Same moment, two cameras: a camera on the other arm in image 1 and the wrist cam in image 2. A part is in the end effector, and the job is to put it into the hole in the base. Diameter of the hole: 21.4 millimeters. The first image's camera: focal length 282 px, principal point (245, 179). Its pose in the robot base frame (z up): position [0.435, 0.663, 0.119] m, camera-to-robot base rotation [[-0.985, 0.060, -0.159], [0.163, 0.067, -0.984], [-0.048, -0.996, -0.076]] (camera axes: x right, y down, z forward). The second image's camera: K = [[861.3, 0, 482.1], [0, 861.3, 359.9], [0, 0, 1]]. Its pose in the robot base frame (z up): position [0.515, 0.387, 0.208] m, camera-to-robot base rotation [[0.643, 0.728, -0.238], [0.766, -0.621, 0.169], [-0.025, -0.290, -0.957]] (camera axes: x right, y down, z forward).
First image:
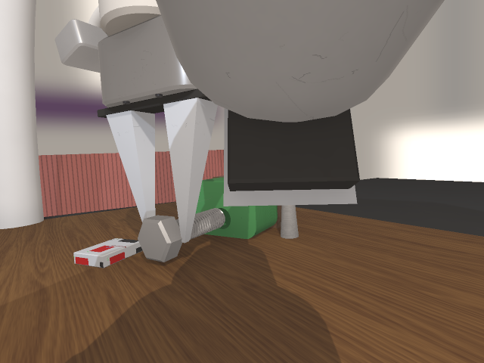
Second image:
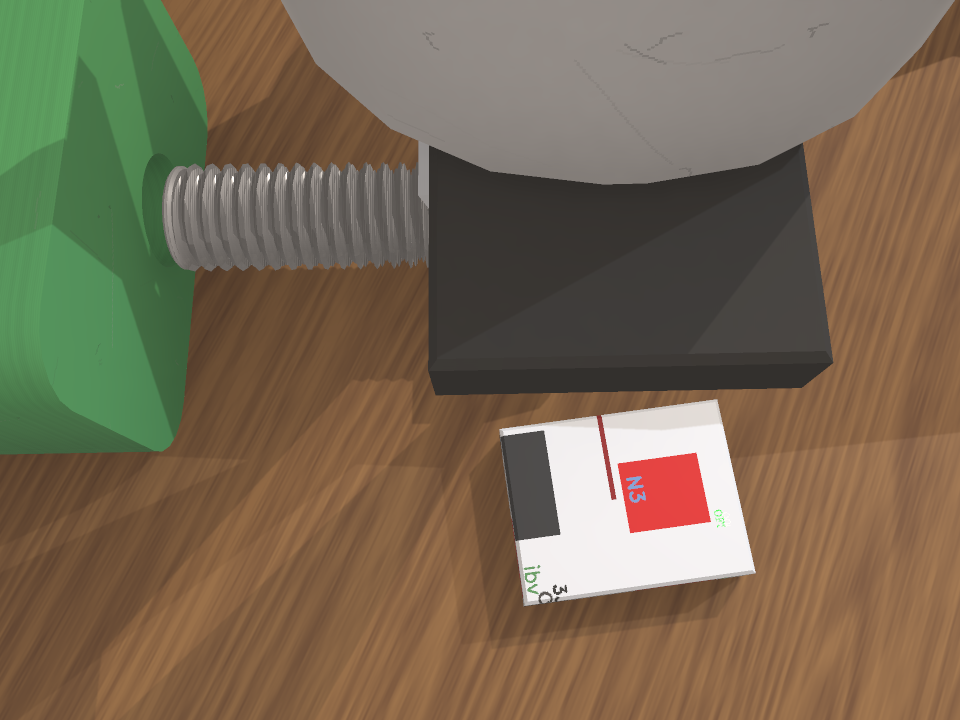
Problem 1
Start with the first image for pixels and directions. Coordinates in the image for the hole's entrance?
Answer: (221, 218)

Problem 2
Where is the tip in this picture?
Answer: (217, 217)

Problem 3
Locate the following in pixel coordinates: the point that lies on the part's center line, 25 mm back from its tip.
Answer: (201, 223)

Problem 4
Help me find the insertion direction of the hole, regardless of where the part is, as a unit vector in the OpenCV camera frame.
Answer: [0.50, -0.09, 0.86]

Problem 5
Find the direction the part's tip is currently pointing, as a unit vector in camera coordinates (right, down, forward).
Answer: [0.51, -0.09, 0.86]

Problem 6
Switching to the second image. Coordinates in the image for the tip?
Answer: (180, 218)

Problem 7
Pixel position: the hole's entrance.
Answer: (165, 210)

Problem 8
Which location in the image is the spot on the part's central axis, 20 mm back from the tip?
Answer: (286, 217)

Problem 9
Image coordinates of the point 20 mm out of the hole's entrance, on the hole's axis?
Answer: (269, 208)

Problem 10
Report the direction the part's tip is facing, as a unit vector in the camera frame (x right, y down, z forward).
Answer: [-1.00, 0.01, 0.02]

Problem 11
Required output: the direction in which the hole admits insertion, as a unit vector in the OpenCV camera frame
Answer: [-1.00, 0.02, 0.02]

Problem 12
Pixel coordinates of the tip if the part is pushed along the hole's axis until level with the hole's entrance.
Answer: (160, 218)

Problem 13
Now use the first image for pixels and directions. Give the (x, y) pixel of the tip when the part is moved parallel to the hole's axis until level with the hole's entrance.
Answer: (219, 216)

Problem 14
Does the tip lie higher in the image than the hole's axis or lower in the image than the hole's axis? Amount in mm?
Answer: 2.2 mm higher

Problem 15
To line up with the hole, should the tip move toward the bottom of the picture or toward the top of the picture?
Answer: Down

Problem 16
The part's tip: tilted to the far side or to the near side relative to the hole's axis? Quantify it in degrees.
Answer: 1 degree to the near side

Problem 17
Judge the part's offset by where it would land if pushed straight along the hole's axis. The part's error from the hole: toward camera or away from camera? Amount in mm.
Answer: Away from camera, 1.7 mm.

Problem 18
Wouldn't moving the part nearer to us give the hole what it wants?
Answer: Yes

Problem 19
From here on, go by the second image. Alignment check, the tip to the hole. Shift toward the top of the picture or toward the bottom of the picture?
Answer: Up
